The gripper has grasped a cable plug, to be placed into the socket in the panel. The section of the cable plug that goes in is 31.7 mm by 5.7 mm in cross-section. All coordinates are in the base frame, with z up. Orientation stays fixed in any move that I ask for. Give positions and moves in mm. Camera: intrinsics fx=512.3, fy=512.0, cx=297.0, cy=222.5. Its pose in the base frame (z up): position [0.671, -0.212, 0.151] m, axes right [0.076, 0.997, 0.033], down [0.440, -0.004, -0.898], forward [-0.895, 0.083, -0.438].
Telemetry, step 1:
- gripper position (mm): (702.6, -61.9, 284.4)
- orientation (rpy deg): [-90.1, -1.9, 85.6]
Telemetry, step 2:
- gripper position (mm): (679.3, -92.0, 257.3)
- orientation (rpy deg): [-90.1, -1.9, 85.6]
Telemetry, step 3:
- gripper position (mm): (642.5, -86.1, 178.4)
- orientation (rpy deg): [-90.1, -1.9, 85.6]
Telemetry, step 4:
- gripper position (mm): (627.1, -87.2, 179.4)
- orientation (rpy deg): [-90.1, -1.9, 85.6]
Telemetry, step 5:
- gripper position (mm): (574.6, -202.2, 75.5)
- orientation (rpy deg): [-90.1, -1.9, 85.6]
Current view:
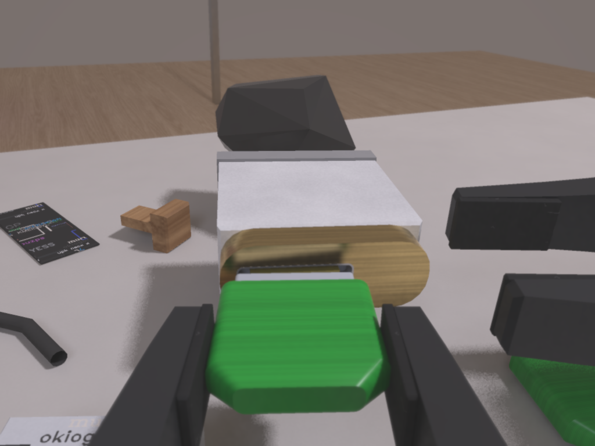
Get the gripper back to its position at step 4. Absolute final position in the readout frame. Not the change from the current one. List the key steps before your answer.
Now at (574.6, -202.2, 75.5)
Move by (52.5, 115.0, 103.9)
x: 574.6 + 52.5 = 627.1
y: -202.2 + 115.0 = -87.2
z: 75.5 + 103.9 = 179.4
Answer: (627.1, -87.2, 179.4)
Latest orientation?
[-90.1, -1.9, 85.6]
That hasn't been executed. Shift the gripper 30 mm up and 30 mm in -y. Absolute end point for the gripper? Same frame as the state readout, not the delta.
(574.6, -232.2, 105.5)
